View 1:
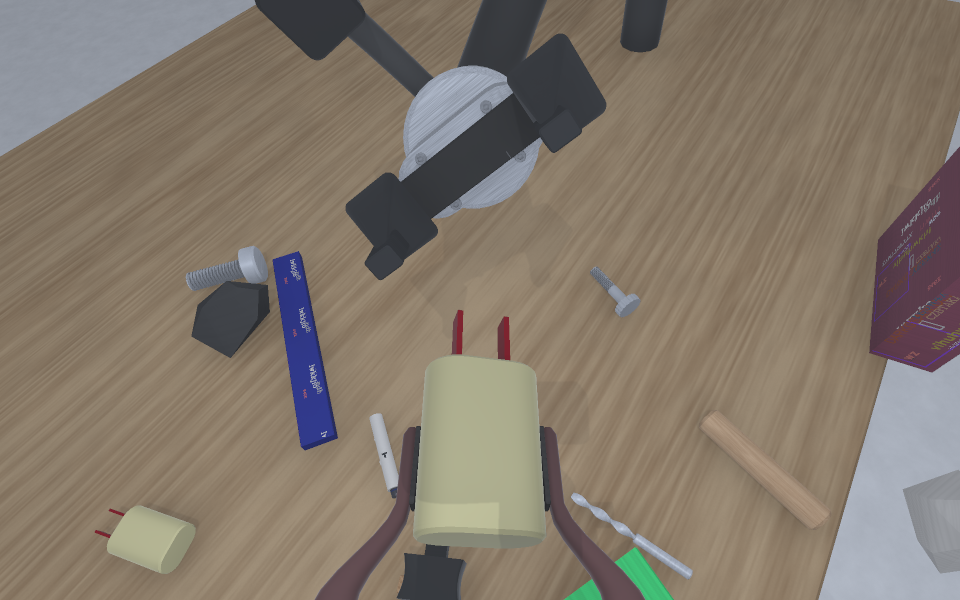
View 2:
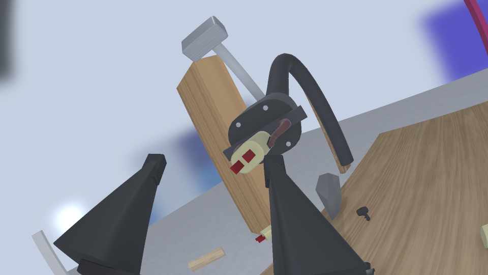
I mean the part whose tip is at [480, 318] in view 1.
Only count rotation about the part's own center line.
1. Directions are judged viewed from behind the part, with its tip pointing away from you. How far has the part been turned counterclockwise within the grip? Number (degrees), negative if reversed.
-14
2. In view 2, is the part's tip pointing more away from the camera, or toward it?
toward
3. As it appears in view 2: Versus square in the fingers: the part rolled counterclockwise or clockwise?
counterclockwise
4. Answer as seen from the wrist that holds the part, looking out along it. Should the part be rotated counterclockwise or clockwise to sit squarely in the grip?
counterclockwise
